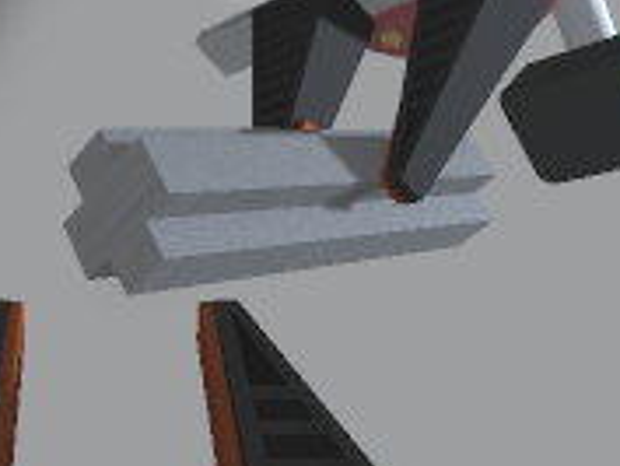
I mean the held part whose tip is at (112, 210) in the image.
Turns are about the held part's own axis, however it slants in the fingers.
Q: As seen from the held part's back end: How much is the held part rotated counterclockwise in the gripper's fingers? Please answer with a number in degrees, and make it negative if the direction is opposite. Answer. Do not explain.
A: -23
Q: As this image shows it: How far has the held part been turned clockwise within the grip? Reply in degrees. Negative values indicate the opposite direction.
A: -23
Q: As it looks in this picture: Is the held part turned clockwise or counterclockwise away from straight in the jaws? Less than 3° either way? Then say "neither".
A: Counterclockwise
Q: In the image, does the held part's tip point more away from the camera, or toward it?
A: Toward
